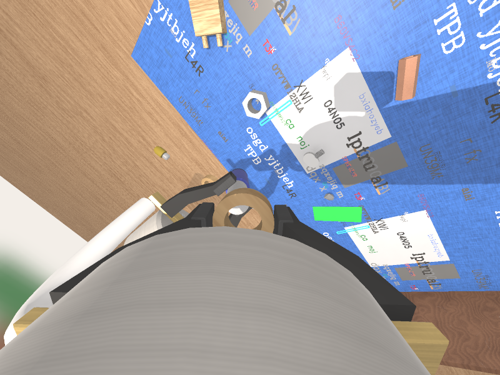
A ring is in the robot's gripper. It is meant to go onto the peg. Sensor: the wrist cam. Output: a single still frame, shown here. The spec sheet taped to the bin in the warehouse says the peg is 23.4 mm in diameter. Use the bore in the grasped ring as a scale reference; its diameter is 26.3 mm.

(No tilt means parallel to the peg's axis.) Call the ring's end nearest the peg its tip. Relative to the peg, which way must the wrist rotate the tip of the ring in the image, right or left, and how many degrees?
Left, 7 degrees
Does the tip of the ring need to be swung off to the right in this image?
No.
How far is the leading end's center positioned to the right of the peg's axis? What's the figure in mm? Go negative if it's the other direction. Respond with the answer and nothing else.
7
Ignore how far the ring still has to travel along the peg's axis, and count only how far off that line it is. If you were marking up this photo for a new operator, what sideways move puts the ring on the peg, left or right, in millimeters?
Left, 7 mm
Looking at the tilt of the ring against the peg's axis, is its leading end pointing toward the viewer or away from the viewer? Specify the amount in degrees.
Away, 1 degree
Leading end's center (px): [245, 214]
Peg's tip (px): [236, 203]
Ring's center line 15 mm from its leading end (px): [243, 222]
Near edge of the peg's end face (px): [236, 191]
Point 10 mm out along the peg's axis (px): [236, 206]
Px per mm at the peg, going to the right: 1.1
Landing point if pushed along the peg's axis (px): [244, 201]
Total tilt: 7 degrees
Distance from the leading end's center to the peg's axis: 7 mm
